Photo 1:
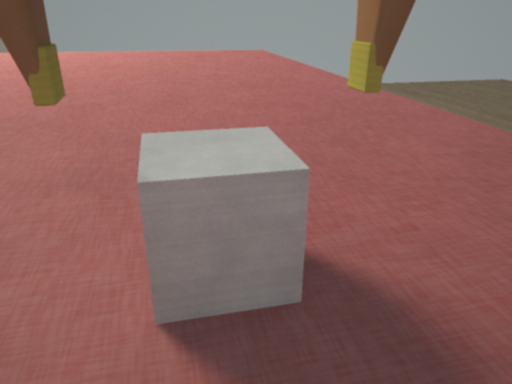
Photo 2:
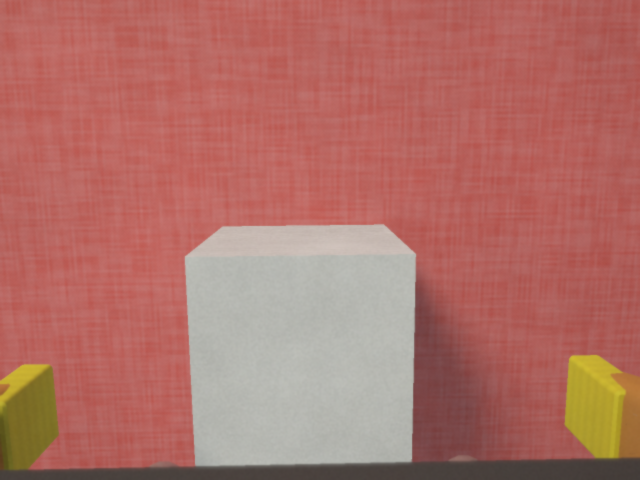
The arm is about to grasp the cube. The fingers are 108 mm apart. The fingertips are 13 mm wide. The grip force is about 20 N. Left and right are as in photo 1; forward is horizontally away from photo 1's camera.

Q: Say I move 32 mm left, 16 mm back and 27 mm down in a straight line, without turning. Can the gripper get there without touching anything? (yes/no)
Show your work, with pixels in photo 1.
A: Path of the gripper's tip: (220, 94) to (129, 178)
Height above the table: 76 mm to 49 mm
After 37 mm, a finger hits the cube at (294, 158).
Answer: no
